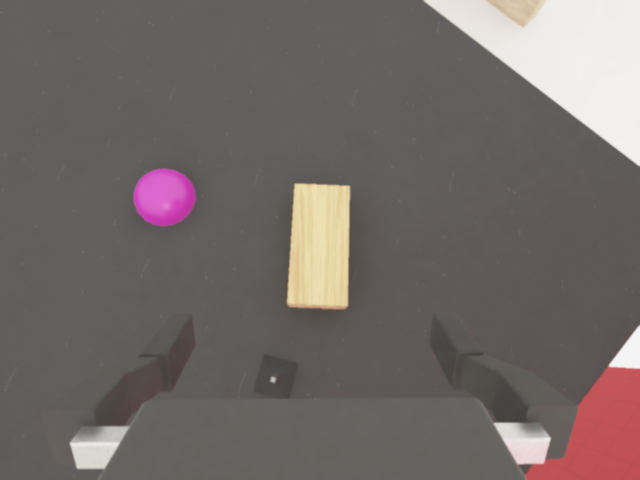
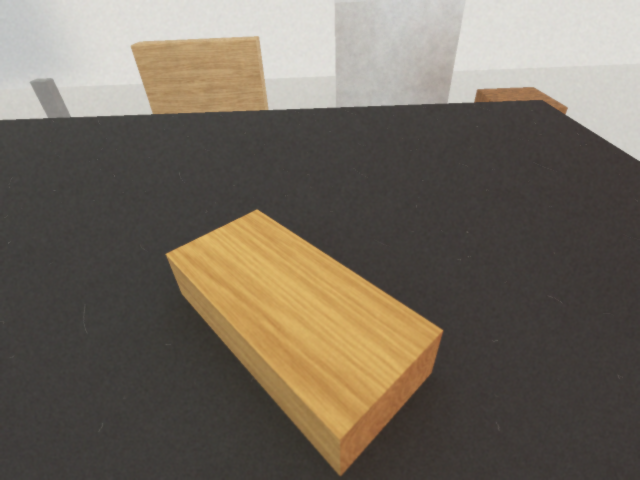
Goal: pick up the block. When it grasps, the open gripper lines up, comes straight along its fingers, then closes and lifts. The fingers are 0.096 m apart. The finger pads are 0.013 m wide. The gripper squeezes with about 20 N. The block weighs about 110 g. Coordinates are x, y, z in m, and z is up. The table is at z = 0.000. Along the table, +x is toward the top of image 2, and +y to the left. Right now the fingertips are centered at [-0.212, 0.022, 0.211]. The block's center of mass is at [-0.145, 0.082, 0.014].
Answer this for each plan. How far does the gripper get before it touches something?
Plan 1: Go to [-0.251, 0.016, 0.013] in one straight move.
All the way
